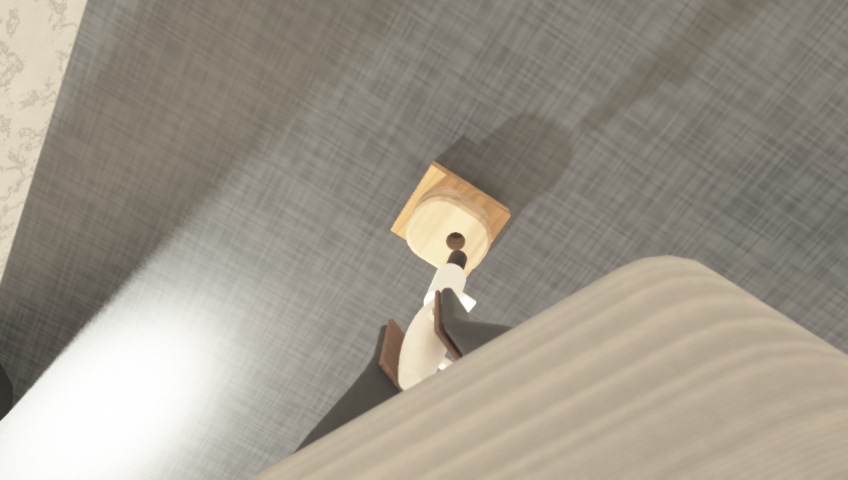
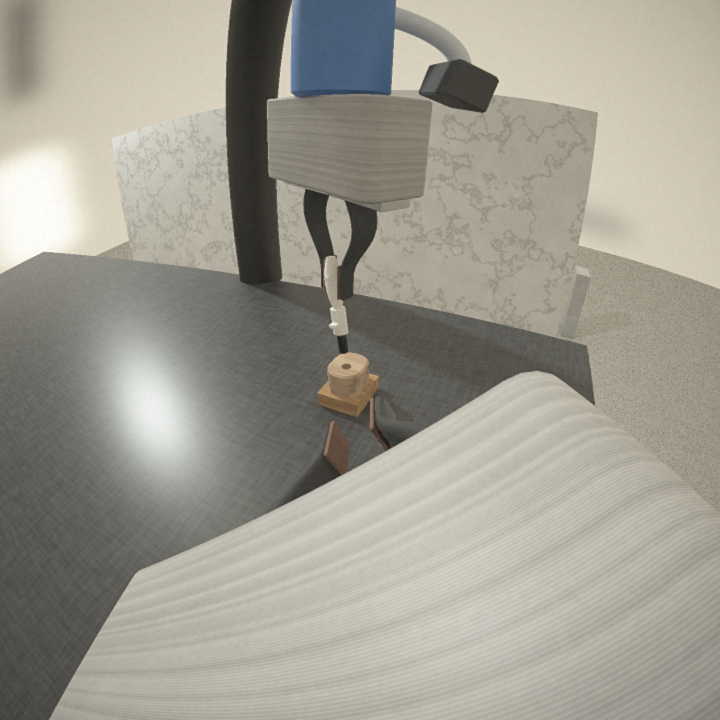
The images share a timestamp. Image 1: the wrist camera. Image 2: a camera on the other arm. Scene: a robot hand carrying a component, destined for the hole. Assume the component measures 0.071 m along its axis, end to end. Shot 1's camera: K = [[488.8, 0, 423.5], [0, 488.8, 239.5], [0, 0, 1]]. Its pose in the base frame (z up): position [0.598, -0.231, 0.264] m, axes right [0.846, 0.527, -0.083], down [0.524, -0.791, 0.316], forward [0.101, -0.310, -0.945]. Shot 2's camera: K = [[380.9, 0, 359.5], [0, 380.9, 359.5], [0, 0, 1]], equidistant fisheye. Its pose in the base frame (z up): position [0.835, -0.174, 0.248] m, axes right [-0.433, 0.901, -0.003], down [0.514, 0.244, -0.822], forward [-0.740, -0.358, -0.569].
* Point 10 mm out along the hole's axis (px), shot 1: (455, 249)
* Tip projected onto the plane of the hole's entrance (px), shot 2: (344, 367)
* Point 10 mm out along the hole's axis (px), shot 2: (346, 355)
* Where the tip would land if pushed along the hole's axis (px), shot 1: (458, 245)
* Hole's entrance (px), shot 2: (346, 366)
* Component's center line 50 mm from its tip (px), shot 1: (429, 333)

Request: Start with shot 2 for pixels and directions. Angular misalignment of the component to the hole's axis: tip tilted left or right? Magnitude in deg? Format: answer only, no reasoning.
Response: Right, 6°
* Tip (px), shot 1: (458, 257)

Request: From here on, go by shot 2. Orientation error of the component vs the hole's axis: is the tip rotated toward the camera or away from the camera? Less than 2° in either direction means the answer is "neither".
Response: Toward

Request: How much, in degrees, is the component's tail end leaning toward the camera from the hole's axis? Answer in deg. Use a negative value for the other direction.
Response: -8
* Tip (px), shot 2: (343, 352)
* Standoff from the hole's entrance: 13.7 mm
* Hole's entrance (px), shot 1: (455, 241)

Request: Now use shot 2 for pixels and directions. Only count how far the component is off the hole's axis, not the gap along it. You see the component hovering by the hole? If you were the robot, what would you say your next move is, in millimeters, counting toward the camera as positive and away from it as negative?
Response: -1.4 mm

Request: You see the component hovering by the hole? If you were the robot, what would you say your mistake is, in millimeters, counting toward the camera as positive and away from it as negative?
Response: +1.4 mm

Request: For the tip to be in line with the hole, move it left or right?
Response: Right

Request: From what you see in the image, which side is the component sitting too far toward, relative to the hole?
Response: The left
